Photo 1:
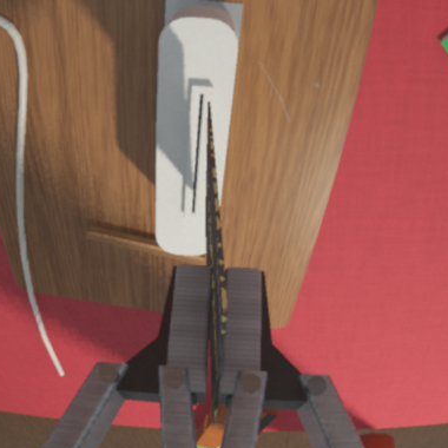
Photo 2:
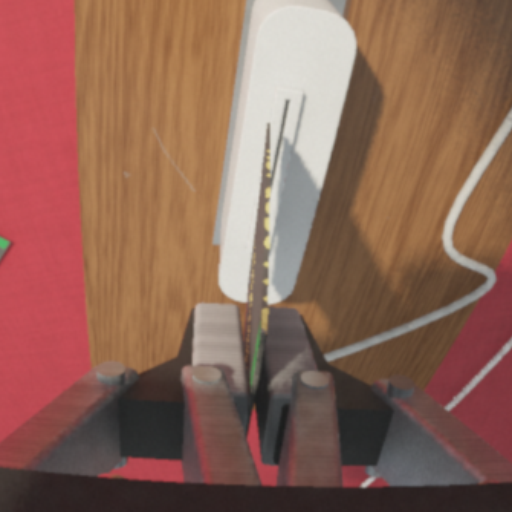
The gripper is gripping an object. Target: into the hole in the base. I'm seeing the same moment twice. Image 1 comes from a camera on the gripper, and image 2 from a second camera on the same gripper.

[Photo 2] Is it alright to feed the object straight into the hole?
No. Swing the object's back end 2.7° to the right and 5.1° further from the camera, pivoting on its tip. Turn it 3.3° clockwise, as seen from its back end. Shift the object 5 mm to the right and 2 mm nearer to the camera. Then guide it straight in.
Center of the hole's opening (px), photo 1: (196, 157)
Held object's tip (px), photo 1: (207, 167)
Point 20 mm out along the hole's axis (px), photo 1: (193, 183)
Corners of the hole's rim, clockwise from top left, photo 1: (199, 96), (203, 96), (194, 210), (191, 210)
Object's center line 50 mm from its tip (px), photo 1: (212, 266)
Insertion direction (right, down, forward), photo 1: [0.03, -0.70, 0.71]
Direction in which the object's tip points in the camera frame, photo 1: [-0.03, -0.76, 0.65]
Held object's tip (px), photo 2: (258, 208)
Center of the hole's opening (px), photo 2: (272, 180)
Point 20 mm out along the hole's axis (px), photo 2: (276, 215)
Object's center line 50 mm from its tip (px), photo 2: (252, 316)
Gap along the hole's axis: 13 mm
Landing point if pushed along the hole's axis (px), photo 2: (257, 186)
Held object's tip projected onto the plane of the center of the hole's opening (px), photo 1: (208, 152)
